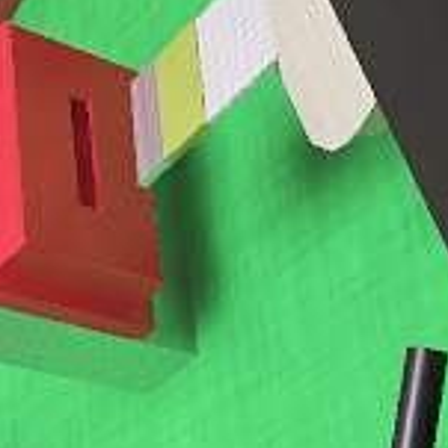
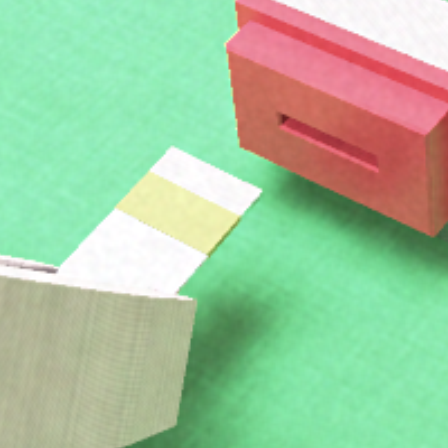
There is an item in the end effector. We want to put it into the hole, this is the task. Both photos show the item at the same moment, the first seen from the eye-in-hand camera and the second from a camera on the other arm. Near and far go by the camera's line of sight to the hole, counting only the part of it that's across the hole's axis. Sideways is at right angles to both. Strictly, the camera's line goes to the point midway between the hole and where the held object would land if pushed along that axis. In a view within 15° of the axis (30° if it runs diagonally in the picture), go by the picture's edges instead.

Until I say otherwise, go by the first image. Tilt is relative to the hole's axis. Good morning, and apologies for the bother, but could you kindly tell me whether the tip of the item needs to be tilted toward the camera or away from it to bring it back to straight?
Away

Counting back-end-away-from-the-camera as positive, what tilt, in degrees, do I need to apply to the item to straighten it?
-2 degrees

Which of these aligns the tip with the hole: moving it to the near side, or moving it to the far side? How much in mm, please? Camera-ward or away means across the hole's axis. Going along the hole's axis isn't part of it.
Far side, 6.3 mm

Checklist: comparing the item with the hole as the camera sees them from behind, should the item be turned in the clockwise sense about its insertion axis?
No

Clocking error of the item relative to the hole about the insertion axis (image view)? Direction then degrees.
CW 3 deg

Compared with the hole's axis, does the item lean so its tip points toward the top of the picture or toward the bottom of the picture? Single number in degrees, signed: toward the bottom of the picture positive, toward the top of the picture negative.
0

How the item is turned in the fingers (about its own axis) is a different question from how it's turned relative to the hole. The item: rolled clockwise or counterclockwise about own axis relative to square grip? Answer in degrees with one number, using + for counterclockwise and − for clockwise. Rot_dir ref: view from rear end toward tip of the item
-23
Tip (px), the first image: (138, 134)
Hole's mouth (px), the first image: (85, 150)
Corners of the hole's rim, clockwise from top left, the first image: (71, 95), (88, 101), (99, 207), (81, 202)
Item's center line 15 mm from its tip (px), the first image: (238, 36)
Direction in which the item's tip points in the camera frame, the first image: [-0.63, 0.46, 0.62]
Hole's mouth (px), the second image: (326, 141)
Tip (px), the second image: (216, 171)
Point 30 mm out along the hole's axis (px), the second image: (154, 326)
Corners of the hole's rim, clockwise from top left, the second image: (278, 113), (375, 157), (376, 170), (280, 126)
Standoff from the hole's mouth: 11.4 mm
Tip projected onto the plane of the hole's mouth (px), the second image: (279, 107)
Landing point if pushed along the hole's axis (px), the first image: (72, 198)
